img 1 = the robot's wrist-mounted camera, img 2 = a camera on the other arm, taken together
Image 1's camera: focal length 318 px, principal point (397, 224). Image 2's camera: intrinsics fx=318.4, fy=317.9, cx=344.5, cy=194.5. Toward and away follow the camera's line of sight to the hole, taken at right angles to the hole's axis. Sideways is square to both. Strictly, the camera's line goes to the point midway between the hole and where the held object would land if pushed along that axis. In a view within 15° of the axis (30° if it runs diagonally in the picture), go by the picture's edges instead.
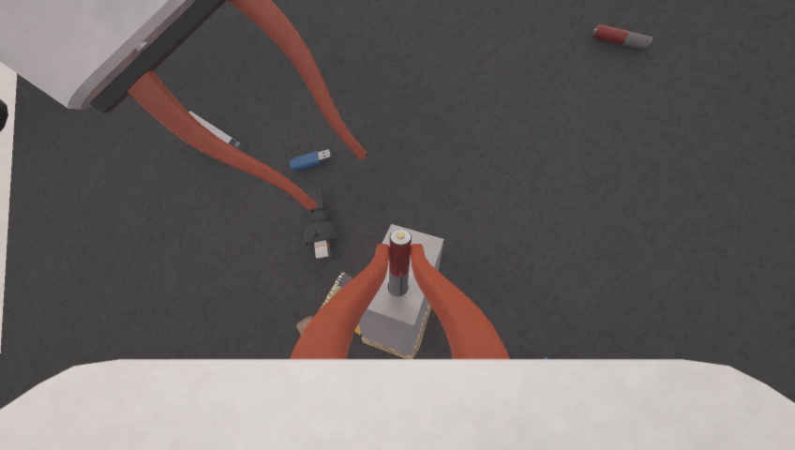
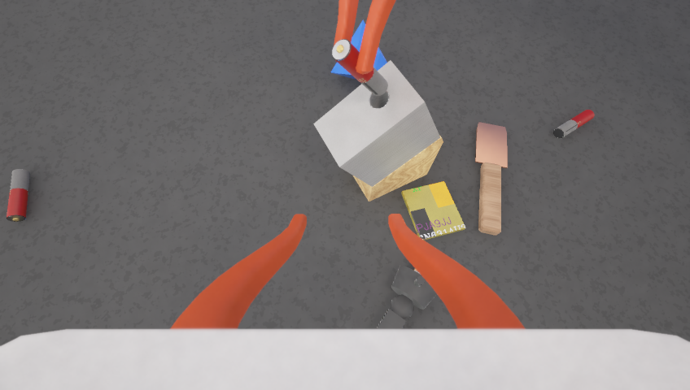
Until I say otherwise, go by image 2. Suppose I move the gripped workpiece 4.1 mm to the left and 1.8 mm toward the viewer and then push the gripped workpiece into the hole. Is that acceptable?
No. Tilt the gripped workpiece's rear end 6.8° to the right, pivoting on its tip. Then make that move, and push it straight in.
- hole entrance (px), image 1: (398, 286)
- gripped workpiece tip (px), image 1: (398, 289)
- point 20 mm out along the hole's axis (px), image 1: (397, 269)
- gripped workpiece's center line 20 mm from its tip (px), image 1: (399, 267)
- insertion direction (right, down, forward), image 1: [0.01, 0.62, 0.79]
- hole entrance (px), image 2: (378, 98)
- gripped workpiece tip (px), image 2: (379, 87)
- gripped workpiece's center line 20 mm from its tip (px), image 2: (364, 72)
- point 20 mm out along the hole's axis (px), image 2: (366, 81)
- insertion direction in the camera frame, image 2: [0.42, 0.19, 0.89]
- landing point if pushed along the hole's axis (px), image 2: (383, 92)
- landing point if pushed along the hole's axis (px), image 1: (398, 293)
